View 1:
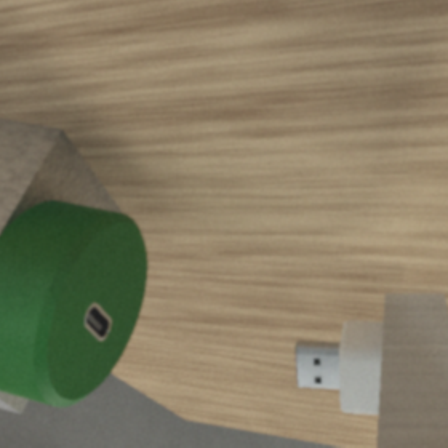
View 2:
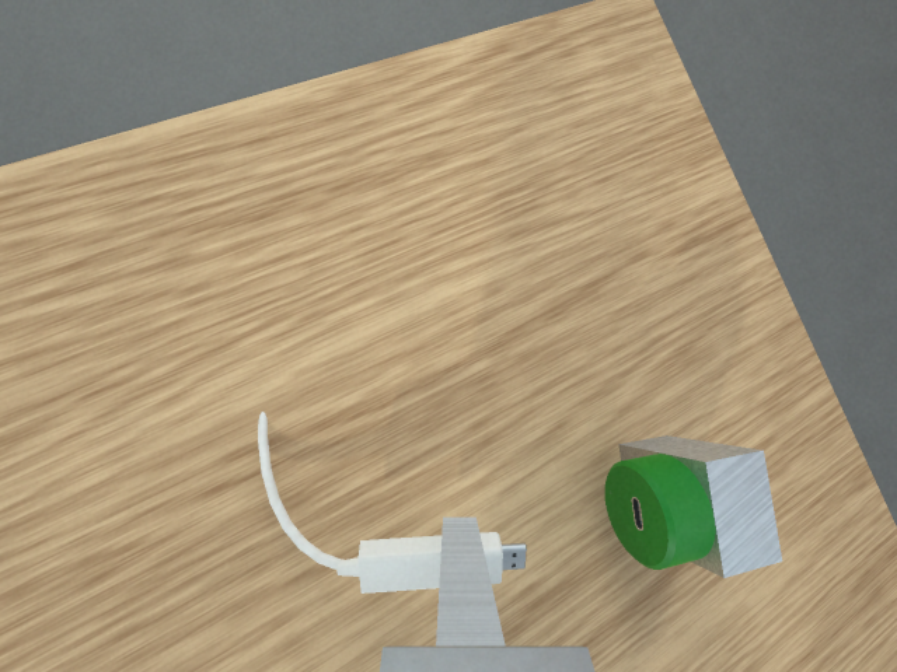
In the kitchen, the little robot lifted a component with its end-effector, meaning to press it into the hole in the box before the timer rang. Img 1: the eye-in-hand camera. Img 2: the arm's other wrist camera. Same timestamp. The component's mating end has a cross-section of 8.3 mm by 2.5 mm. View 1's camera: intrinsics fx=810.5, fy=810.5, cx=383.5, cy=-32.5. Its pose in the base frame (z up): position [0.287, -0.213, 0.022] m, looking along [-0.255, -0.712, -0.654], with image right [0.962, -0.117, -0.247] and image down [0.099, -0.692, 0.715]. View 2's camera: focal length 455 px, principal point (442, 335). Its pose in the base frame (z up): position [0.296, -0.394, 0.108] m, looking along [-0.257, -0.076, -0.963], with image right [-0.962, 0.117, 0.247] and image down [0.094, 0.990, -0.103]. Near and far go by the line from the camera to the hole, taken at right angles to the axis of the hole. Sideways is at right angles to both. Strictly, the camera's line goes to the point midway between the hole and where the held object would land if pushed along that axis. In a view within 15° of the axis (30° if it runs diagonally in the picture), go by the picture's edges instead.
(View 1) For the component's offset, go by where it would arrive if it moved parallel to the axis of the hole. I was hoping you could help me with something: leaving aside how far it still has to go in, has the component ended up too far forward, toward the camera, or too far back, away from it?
forward
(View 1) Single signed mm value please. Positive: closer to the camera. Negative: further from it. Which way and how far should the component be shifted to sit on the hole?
-4
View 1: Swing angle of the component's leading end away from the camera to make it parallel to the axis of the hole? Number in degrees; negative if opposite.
7
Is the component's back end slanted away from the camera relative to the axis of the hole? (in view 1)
Yes
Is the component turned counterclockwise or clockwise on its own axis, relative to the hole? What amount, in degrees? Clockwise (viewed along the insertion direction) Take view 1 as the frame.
Clockwise, 26 degrees
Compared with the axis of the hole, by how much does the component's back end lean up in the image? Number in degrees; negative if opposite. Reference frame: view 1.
9
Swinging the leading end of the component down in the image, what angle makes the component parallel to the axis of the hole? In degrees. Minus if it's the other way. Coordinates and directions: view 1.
-9
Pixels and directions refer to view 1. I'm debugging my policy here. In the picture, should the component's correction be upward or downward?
Downward
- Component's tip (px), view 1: (297, 363)
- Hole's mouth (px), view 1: (97, 322)
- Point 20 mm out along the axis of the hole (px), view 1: (205, 348)
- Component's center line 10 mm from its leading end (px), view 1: (362, 366)
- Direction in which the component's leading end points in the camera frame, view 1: [-1.00, -0.01, 0.07]
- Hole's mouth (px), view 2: (637, 513)
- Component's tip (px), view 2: (525, 555)
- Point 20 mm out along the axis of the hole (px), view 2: (577, 527)
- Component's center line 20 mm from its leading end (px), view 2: (452, 560)
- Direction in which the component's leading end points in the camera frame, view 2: [1.00, -0.04, 0.06]
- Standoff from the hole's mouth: 37 mm
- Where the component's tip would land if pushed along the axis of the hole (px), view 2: (640, 528)
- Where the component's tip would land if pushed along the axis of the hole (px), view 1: (88, 313)
